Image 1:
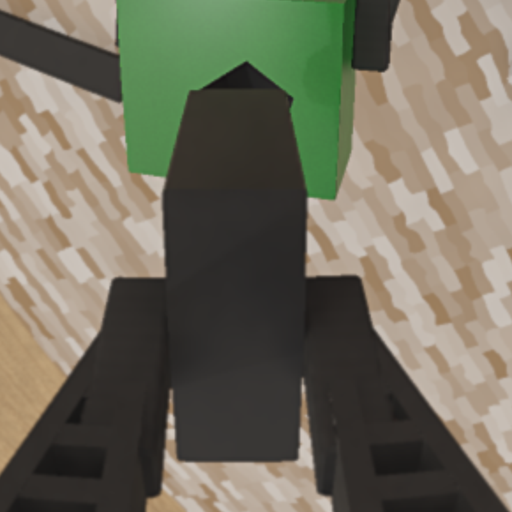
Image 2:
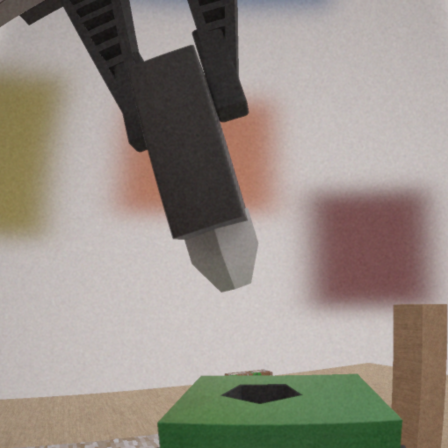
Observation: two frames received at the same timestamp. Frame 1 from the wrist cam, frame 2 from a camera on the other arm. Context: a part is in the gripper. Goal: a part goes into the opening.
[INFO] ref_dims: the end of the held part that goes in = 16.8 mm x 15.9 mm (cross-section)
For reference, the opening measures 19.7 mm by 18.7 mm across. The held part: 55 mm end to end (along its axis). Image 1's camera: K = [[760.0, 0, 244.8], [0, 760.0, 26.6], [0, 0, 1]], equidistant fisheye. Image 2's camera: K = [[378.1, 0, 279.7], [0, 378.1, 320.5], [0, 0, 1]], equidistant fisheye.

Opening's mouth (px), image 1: [246, 108]
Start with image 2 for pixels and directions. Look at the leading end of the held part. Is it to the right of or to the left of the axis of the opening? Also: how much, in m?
Left, 0.0058 m
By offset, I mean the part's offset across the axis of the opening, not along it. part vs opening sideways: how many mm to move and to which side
5.8 mm, right
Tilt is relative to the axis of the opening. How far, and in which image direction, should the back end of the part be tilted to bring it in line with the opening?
16° to the right
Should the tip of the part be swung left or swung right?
It should be swung left.
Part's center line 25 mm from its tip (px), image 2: [207, 190]
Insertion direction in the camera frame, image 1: [0.27, -0.30, 0.92]
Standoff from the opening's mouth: 0.0264 m
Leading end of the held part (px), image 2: [236, 287]
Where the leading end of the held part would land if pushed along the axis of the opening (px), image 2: [238, 392]
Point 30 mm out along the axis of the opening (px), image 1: [200, 175]
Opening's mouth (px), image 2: [261, 392]
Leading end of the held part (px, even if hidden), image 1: [238, 170]
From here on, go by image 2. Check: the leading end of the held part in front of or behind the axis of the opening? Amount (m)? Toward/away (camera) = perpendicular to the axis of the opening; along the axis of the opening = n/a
Behind, 0.0006 m
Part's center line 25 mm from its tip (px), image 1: [237, 230]
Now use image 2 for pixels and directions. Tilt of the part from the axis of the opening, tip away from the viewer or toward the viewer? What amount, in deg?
Away, 7°
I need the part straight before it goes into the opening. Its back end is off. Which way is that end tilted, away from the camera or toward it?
Toward the camera.
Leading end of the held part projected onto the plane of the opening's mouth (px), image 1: [273, 111]
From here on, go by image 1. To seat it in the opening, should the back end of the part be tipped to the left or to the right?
left
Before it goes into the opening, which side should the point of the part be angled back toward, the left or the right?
It should be angled back toward the right.
